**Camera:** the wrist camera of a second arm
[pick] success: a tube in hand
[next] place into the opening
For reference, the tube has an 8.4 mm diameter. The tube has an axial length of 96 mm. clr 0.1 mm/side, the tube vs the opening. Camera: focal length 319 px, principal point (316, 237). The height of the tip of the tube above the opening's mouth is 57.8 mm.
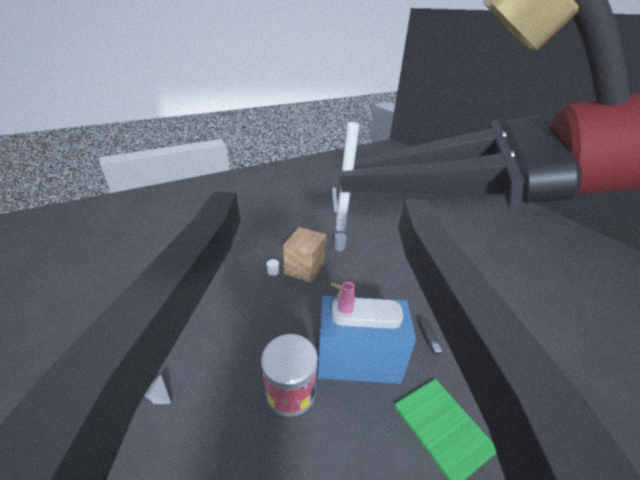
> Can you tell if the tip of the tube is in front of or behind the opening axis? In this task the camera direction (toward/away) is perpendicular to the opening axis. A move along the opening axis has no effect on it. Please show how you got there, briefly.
Bottom at (340, 228), opening at (348, 285)
Gap along the axis ≈ 57.8 mm
Pushed straight in, it lands at (336, 274)
Its miss has a component of 9.7 px away from the viewer
Scale that way ≈ 0.68 px/mm
Offset = 9.7 / 0.68 = 14.3 mm
Final answer: Behind

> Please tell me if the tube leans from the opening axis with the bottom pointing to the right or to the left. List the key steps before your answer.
Bottom at (340, 228)
50 mm back along its center line: (346, 180)
If it were straight, that would be at (344, 178)
The difference has a component of 2.0 px to the right
At about 1.21 px/mm, that's 2.0 / 1.21 = 1.7 mm
Its top leans asin(1.7 / 50) = 2° that way, so its bottom points to the left
Final answer: Left

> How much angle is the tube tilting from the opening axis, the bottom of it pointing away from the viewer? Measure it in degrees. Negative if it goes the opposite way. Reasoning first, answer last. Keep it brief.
Bottom at (340, 228)
50 mm back along its center line: (346, 180)
If it were straight, that would be at (344, 178)
The difference has a component of 1.6 px toward the viewer
At about 0.53 px/mm, that's 1.6 / 0.53 = 3.0 mm
Its top leans asin(3.0 / 50) = 3° that way, so its bottom points away from the viewer
Final answer: 3

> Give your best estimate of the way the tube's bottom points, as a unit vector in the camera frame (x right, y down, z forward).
[-0.05, 0.77, 0.64]
